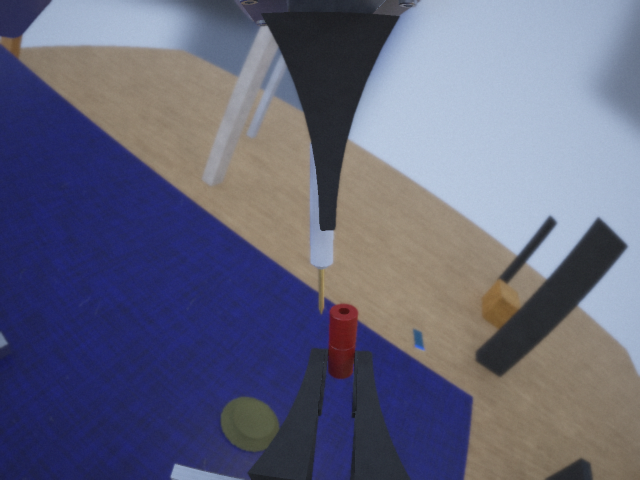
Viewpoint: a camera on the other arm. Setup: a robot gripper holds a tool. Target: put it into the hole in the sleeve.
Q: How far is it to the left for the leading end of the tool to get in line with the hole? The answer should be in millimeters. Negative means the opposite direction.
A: -8.8
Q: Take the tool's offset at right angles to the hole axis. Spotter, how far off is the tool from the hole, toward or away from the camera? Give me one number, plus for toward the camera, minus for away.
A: +2.9 mm
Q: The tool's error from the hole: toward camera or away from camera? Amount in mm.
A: Toward camera, 2.9 mm.
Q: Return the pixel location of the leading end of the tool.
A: (321, 314)
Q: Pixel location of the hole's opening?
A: (344, 311)
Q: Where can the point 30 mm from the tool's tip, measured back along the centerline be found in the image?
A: (321, 242)
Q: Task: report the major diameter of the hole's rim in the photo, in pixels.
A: 11 px
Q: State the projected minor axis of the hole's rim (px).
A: 7 px
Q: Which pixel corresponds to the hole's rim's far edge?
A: (344, 307)
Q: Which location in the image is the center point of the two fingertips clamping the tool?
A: (325, 218)
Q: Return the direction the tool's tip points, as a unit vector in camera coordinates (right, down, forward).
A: [0.00, 0.93, 0.38]
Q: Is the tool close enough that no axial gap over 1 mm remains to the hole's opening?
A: yes
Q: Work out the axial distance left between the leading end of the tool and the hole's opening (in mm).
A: 0.2 mm
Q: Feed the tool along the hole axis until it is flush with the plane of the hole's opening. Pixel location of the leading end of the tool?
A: (321, 314)
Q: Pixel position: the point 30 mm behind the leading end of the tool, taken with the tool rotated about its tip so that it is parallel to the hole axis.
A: (321, 243)
